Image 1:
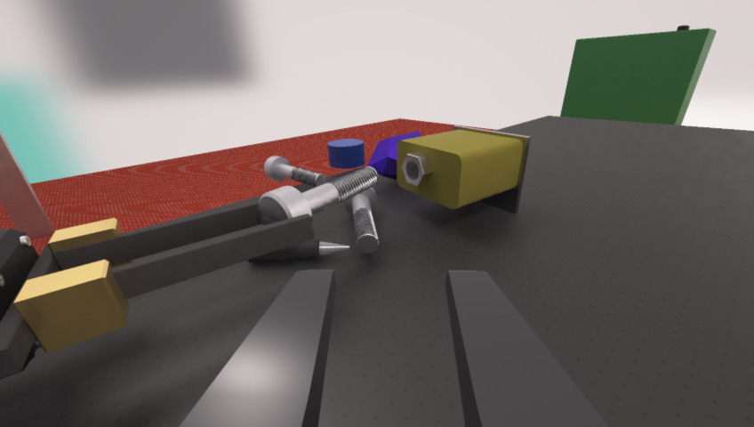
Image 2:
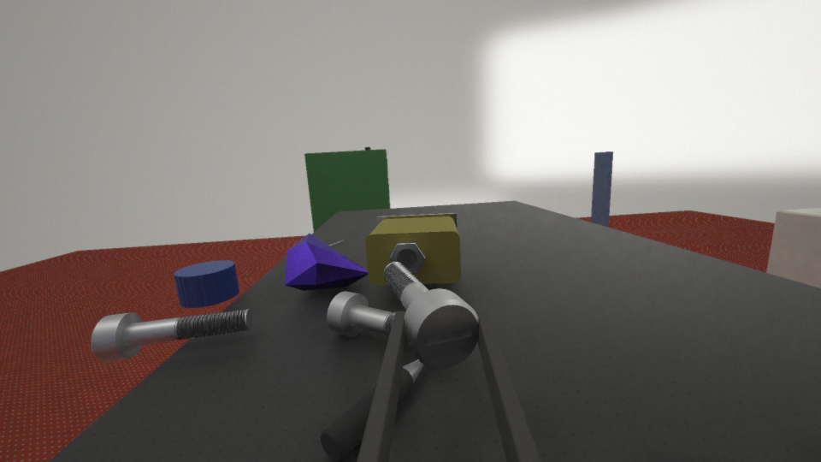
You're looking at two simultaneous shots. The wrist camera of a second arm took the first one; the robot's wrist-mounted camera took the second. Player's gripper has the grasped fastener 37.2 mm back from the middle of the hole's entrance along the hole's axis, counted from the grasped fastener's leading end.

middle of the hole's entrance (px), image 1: (412, 170)
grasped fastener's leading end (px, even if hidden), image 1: (370, 176)
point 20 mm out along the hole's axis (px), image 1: (392, 175)
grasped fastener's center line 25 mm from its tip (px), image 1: (349, 185)
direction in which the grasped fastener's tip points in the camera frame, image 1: [0.58, -0.36, 0.73]
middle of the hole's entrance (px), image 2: (407, 258)
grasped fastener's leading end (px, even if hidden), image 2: (394, 272)
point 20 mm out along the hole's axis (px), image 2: (404, 266)
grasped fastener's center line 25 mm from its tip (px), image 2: (404, 284)
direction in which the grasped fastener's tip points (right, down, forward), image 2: [-0.29, -0.17, 0.94]
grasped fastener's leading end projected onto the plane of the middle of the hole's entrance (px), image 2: (400, 257)
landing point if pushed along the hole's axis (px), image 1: (408, 167)
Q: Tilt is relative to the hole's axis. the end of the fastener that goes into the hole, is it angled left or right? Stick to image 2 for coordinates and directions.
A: left
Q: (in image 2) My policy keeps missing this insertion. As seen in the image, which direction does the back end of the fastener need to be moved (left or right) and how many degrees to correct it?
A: Left, 19 degrees
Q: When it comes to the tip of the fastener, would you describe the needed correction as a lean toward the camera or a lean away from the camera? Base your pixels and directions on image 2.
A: Toward
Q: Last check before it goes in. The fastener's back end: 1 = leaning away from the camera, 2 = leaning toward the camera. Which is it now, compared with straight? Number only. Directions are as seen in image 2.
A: 2
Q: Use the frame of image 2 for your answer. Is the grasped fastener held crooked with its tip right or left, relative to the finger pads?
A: left
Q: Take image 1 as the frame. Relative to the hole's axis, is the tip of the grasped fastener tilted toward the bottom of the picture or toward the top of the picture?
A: up
